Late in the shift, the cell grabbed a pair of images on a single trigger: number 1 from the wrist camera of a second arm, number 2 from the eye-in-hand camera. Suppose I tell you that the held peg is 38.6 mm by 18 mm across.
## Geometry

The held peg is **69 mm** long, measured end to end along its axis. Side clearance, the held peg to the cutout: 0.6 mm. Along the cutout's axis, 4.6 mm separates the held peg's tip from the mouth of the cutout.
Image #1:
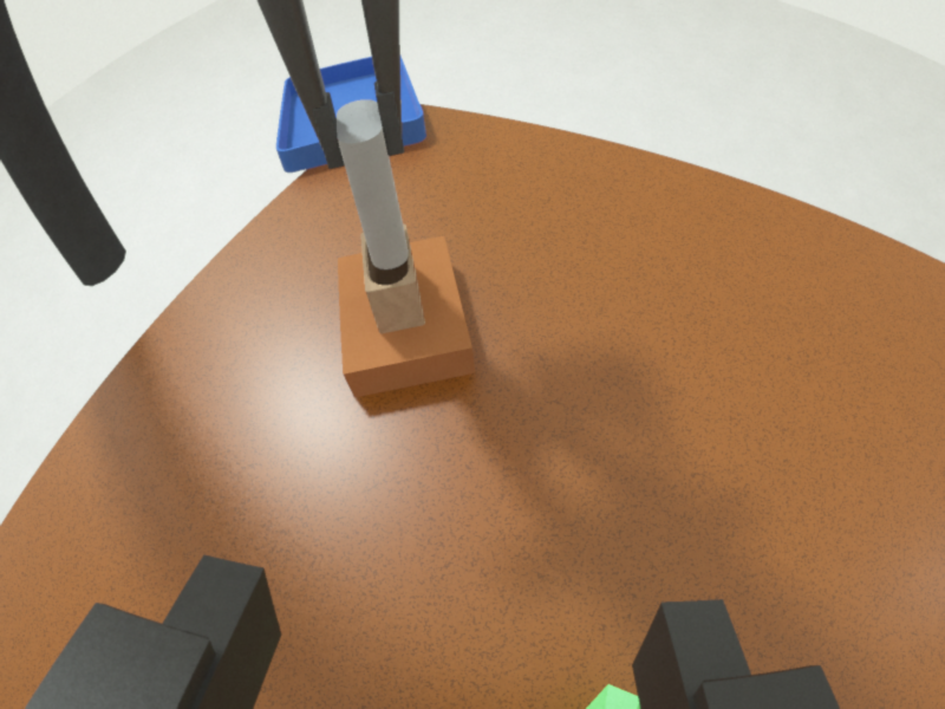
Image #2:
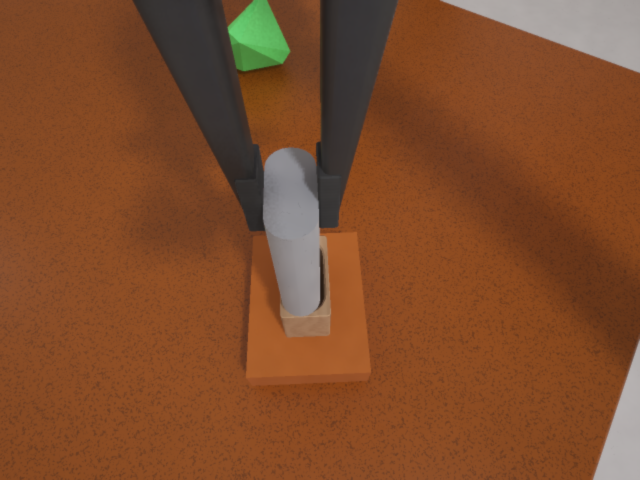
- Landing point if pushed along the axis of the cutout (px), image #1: (389, 248)

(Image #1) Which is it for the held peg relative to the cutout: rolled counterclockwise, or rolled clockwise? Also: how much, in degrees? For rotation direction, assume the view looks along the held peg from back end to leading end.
Counterclockwise, 0.5°
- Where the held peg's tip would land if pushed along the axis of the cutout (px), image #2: (300, 282)
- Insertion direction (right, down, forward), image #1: [0.07, 0.59, 0.81]

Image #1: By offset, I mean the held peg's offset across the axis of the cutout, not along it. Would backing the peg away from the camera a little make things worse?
Yes
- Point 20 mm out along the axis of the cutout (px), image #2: (302, 255)
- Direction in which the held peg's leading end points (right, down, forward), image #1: [0.07, 0.58, 0.81]
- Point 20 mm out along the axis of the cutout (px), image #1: (378, 224)
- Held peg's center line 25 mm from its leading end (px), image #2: (297, 253)

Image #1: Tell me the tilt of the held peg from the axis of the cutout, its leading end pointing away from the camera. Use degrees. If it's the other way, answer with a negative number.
0.3
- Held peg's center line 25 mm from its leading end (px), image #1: (378, 202)
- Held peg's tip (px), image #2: (300, 278)
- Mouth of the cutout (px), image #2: (304, 274)
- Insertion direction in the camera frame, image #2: [0.01, 0.51, 0.86]
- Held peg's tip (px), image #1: (387, 242)
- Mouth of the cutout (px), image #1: (386, 255)

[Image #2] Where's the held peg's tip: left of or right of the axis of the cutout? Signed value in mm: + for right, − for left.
-2.2

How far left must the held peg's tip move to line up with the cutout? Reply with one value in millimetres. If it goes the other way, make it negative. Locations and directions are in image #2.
-2.2
